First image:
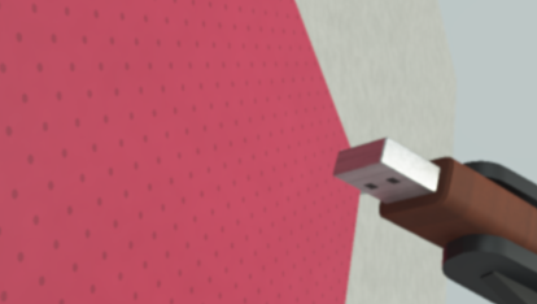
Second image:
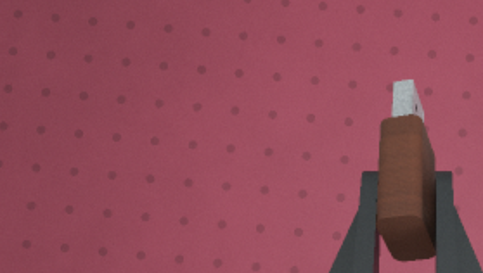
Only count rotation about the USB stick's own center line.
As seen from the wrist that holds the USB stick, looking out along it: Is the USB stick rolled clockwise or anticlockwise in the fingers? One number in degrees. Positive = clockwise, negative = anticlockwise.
-12
